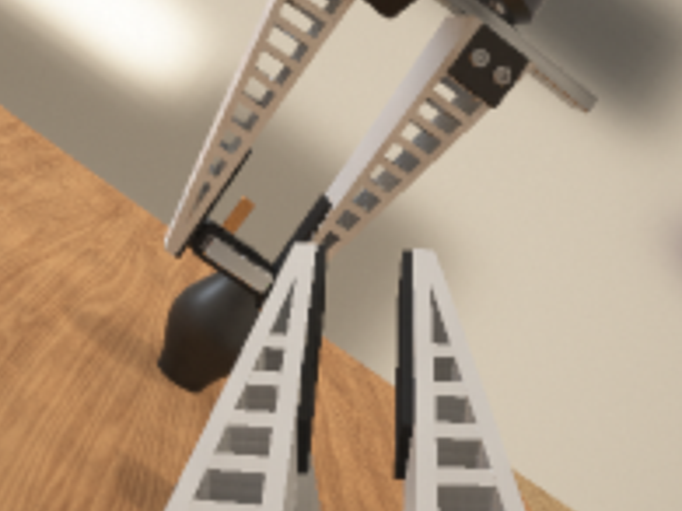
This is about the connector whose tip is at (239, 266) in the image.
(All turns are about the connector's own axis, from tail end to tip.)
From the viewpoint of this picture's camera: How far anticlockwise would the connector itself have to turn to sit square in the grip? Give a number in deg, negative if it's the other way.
2
